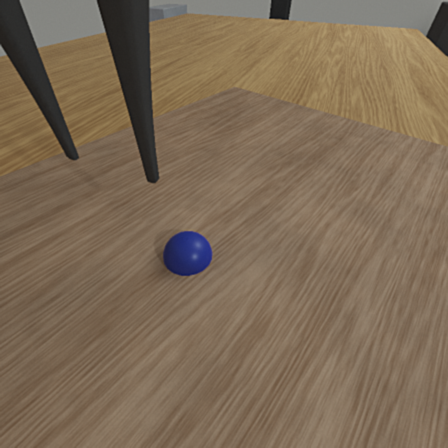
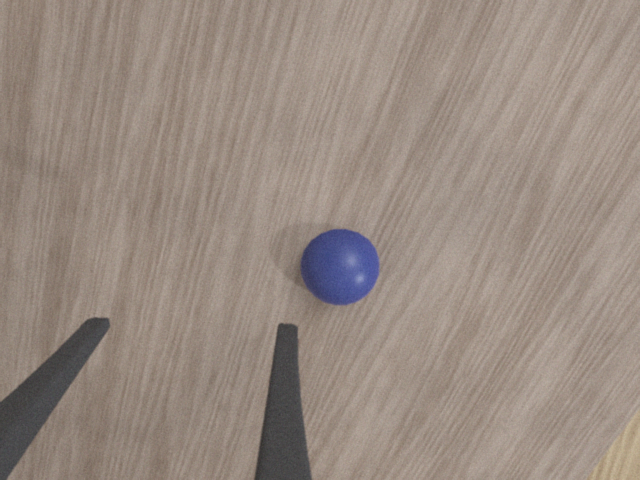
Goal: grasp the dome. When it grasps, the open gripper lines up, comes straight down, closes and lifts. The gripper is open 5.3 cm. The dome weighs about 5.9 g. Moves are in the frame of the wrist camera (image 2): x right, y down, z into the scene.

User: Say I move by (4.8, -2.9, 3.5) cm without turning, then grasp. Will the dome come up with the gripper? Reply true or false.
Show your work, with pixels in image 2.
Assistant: Open fingertips: (271, 231) and (407, 236)
Their height above the table: 1.0 cm
Way in: clear.
Between the pads: nothing. They close 0.3 cm to the side of it.
Answer: false

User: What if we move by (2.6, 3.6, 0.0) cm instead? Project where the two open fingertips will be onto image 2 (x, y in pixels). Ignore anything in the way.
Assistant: (190, 436) and (358, 441)

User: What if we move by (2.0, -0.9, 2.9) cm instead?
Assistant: (196, 285) and (337, 290)
